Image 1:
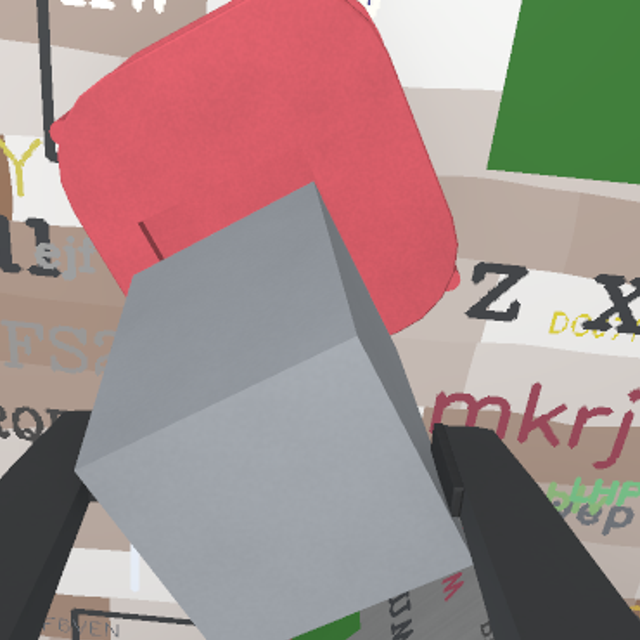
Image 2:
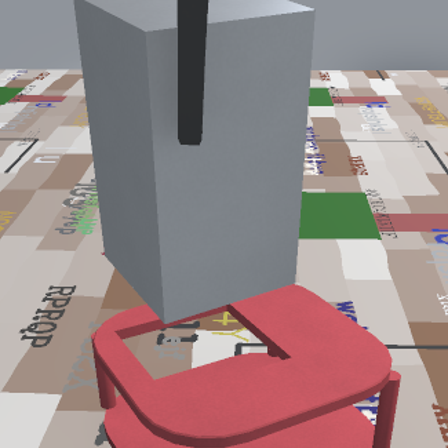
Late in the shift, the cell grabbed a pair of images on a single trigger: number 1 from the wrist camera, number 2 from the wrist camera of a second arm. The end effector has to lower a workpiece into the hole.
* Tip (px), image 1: (268, 313)
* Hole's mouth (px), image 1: (257, 264)
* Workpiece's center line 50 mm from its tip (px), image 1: (279, 464)
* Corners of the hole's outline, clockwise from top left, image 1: (137, 223), (300, 144), (373, 304), (221, 368)
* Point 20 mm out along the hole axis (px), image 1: (250, 302)
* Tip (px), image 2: (197, 269)
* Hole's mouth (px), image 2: (200, 343)
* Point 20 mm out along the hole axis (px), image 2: (198, 279)
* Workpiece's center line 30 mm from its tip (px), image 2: (194, 155)
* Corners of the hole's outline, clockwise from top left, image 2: (114, 331), (226, 301), (291, 357), (167, 396)
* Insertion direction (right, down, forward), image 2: [0.01, 0.83, 0.56]
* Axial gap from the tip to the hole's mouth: 24.8 mm
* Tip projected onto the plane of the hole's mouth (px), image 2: (200, 351)
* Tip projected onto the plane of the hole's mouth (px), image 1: (275, 265)
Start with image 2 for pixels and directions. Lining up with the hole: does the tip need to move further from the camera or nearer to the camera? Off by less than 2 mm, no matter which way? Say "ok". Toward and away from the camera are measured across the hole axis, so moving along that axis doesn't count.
Further
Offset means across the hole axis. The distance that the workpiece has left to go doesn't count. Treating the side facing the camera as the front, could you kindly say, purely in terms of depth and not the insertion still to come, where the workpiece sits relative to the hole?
In front of it
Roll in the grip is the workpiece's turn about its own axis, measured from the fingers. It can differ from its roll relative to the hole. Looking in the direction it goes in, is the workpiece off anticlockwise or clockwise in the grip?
anticlockwise
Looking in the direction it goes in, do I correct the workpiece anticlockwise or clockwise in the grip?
clockwise
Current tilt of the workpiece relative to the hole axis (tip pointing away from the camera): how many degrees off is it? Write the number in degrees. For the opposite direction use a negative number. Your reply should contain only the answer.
5
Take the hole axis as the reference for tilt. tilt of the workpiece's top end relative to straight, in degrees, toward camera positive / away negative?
+5°
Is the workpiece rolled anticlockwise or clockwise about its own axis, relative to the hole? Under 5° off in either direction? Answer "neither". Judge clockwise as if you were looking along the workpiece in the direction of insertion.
neither
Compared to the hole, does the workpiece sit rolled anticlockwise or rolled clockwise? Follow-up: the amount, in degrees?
Anticlockwise, 1°
